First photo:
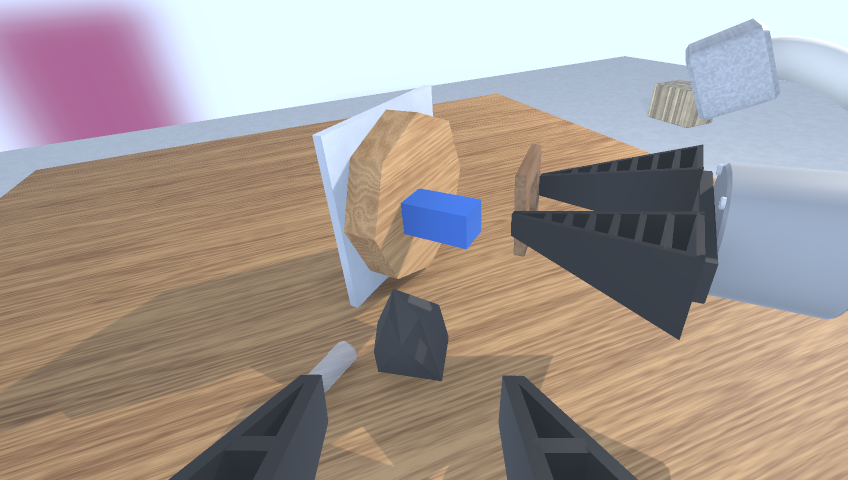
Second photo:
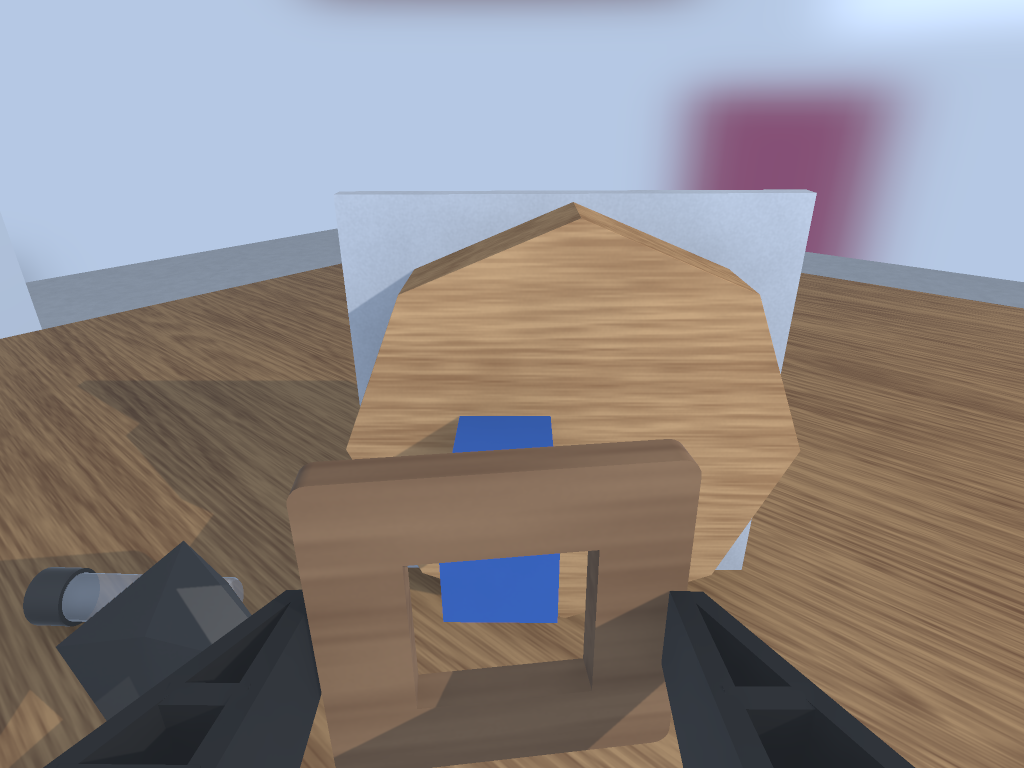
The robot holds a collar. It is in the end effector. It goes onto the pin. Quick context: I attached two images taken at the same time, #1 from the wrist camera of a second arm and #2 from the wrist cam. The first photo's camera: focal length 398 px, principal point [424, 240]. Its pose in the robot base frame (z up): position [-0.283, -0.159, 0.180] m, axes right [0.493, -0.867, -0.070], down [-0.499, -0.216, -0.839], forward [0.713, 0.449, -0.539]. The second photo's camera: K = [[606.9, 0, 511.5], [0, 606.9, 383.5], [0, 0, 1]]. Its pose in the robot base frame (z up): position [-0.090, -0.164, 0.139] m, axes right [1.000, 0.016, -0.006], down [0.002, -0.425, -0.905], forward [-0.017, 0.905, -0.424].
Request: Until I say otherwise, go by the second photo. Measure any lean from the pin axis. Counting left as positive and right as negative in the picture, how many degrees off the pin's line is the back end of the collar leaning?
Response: -7°
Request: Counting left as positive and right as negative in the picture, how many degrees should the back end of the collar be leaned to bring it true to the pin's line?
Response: 7°
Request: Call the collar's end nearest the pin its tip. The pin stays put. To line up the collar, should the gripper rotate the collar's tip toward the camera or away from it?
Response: Rotate the tip 2° toward the camera.
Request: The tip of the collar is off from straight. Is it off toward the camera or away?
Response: away
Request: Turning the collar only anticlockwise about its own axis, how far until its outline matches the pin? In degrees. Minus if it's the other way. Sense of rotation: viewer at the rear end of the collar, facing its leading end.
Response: 0
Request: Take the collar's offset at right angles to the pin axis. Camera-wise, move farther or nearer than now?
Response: Farther
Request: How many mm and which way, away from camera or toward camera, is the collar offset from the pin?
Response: 21.9 mm toward the camera.
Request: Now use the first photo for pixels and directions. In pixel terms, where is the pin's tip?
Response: [474, 224]
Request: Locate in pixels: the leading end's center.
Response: [522, 198]
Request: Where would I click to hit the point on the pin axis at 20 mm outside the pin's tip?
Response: [506, 231]
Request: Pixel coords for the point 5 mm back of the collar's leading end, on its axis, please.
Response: [532, 199]
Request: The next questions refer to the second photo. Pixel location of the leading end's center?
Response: [500, 601]
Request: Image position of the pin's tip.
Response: [499, 578]
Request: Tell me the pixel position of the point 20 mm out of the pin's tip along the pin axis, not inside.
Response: [495, 669]
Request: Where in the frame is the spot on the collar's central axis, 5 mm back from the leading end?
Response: [503, 630]
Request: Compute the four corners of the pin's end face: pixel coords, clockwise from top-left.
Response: [436, 530], [560, 531], [557, 623], [443, 622]
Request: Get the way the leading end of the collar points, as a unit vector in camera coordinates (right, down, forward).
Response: [-0.11, -0.39, 0.92]
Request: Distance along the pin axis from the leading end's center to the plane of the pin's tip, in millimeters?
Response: 27.8 mm
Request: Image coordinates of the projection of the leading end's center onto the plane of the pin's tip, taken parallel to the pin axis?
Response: [505, 481]
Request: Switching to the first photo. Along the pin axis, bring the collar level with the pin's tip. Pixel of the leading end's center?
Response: [475, 190]
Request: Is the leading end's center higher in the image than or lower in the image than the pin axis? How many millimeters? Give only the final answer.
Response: Higher, 19.5 mm
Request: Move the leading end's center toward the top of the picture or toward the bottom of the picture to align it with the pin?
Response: Down
